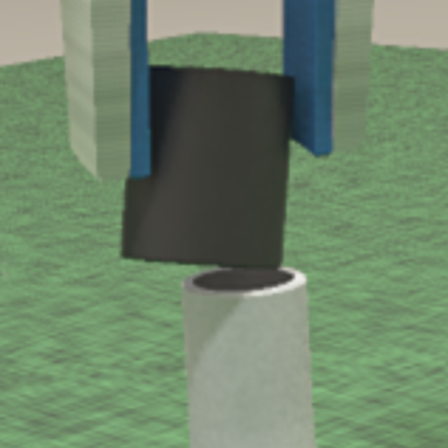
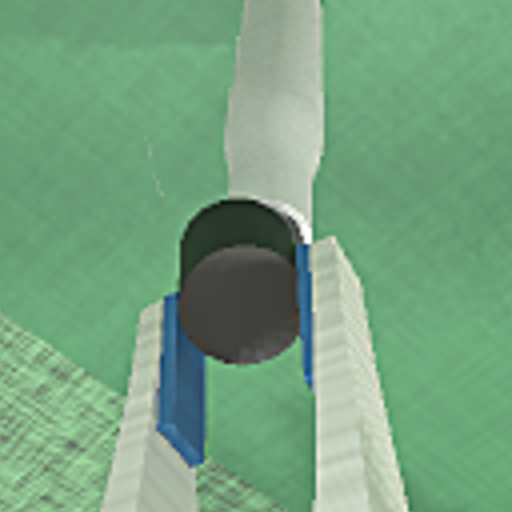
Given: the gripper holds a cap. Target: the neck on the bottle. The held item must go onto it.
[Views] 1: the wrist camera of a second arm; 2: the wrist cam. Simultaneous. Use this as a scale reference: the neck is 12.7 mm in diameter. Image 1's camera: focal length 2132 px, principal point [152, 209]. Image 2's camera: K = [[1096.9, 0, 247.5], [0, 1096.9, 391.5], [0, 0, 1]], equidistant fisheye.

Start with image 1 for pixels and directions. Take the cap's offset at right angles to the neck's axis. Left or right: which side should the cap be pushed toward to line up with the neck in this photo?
right
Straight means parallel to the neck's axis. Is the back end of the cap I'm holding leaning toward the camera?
No.
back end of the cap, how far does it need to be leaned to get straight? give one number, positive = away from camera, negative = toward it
-11.5°
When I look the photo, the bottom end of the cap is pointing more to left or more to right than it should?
left
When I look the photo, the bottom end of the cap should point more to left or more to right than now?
right
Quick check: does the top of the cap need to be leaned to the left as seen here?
Yes.
